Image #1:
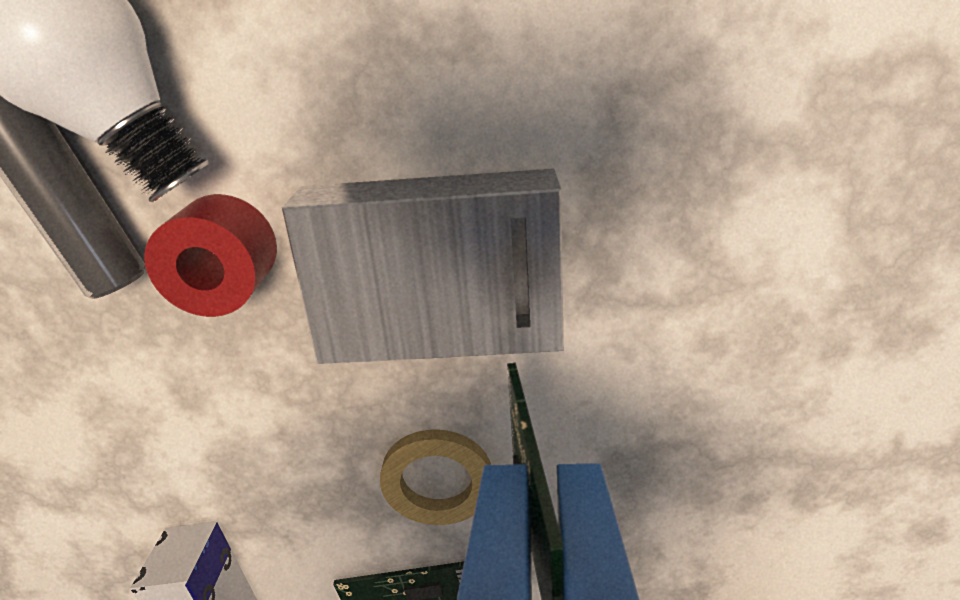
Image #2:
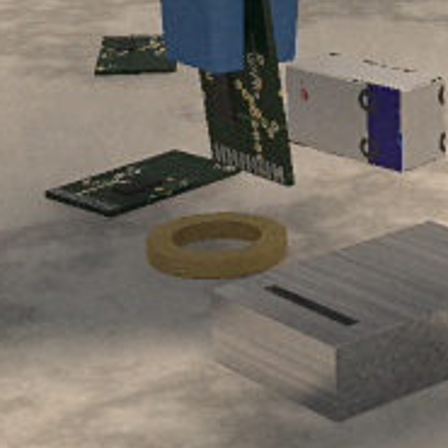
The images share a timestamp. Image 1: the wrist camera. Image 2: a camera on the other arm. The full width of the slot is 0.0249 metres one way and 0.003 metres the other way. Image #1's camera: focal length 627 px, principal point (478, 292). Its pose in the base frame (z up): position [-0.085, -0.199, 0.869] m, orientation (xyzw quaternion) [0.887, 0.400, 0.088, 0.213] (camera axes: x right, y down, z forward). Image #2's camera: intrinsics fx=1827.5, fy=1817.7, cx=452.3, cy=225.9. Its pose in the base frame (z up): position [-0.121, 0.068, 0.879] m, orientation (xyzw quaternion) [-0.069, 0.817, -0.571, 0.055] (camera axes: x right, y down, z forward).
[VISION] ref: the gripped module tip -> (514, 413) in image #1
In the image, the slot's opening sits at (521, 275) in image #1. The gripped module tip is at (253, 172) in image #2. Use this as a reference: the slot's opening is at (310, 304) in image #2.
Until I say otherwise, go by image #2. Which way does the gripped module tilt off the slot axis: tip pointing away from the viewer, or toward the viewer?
away

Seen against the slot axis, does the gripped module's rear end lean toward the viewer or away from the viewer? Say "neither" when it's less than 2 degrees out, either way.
toward

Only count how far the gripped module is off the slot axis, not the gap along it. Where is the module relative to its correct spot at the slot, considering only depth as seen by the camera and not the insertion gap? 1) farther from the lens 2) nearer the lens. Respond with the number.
1

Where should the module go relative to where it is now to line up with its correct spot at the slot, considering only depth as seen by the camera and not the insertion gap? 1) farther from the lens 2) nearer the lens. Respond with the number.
2

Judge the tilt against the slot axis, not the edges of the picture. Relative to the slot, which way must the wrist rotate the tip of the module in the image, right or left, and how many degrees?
Left, 5 degrees
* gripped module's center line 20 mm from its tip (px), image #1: (531, 489)
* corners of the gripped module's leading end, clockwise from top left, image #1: (506, 362), (515, 361), (521, 460), (513, 461)
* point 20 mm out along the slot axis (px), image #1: (526, 322)
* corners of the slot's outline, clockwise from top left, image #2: (262, 288), (274, 284), (360, 321), (347, 326)
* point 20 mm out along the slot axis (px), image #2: (305, 201)
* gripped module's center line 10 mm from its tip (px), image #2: (245, 122)
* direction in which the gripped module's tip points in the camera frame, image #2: [0.09, 0.91, 0.40]
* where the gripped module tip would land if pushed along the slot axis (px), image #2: (258, 272)
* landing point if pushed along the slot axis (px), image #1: (511, 357)

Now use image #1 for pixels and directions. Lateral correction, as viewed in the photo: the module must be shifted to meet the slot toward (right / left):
Right

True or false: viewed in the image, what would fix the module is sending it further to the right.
True
